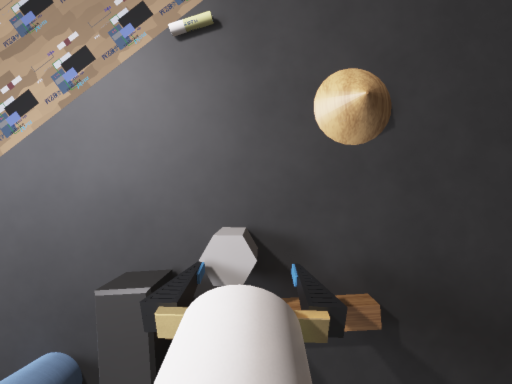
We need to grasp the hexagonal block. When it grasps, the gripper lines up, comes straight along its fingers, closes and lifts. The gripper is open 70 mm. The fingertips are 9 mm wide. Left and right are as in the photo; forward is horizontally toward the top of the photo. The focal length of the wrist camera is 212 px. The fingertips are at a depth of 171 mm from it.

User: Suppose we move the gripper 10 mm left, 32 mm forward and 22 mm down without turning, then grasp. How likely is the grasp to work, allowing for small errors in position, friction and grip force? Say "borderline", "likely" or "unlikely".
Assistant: borderline

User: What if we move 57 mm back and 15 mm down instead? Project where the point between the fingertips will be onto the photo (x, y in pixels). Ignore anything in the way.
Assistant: (249, 326)

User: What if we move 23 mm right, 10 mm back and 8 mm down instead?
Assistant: (276, 276)
